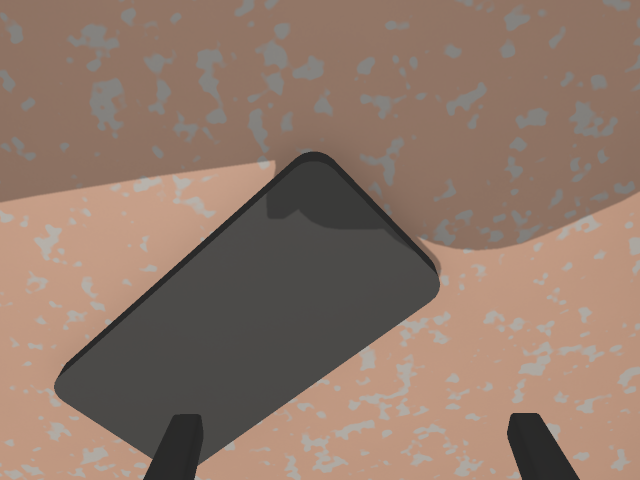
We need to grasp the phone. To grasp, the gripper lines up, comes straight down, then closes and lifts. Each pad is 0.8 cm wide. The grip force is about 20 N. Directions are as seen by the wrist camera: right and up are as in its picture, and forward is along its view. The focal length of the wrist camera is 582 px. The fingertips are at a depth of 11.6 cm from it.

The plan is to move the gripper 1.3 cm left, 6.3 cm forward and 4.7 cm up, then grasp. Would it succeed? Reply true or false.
false

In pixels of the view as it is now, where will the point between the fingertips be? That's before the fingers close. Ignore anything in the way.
(300, 207)

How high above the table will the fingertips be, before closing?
0.7 cm

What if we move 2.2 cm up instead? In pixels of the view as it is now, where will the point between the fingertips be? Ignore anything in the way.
(355, 316)

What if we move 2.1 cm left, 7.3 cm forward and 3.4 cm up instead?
(275, 249)

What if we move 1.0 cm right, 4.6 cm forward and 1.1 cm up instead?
(383, 332)
